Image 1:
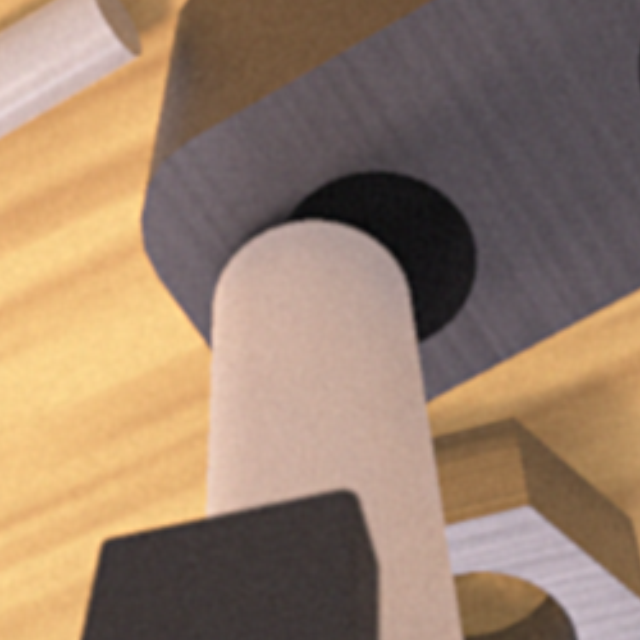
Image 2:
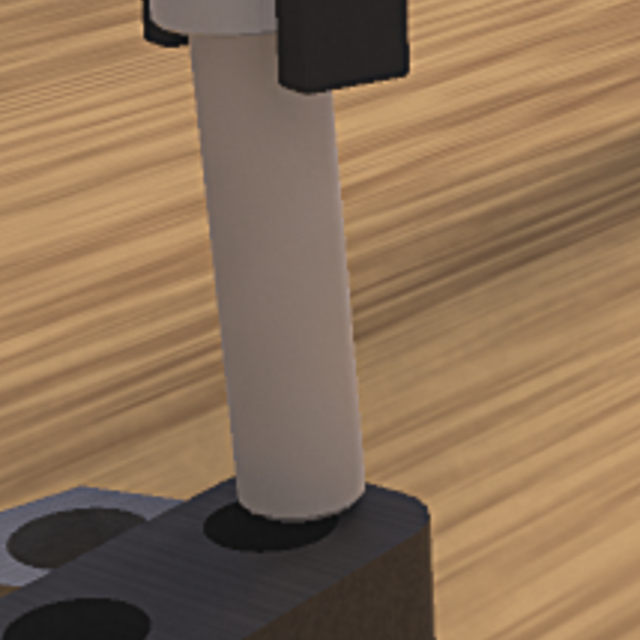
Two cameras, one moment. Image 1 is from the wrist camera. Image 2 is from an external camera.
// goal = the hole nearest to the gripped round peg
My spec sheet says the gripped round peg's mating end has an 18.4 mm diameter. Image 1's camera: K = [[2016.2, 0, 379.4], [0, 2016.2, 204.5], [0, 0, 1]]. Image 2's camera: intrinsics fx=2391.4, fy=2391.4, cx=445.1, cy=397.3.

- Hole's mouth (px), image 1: (375, 263)
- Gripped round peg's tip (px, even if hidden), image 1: (311, 304)
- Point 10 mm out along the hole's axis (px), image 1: (378, 313)
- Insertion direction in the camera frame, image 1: [-0.03, -0.42, 0.91]
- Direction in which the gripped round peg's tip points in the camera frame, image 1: [-0.06, -0.42, 0.91]
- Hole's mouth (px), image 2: (270, 523)
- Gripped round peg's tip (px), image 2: (302, 497)
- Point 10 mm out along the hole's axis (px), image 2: (266, 458)
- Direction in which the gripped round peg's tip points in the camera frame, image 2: [0.06, 0.92, 0.39]
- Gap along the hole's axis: 1.3 mm
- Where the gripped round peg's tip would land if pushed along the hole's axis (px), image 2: (303, 505)
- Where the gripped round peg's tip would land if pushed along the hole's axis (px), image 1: (311, 298)

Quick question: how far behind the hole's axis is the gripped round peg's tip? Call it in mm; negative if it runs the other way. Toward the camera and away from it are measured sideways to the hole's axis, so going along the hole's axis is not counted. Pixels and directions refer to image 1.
3.5

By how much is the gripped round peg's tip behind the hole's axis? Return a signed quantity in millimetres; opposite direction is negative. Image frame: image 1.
3.5

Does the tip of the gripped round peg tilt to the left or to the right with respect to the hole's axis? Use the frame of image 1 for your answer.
Left

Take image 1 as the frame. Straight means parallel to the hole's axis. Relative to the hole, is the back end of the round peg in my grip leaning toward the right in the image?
Yes

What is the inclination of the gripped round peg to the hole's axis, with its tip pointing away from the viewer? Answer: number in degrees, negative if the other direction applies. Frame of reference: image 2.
1

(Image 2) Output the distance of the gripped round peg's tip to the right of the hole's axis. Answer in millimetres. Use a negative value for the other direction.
4.8

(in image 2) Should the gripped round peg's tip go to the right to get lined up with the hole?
No
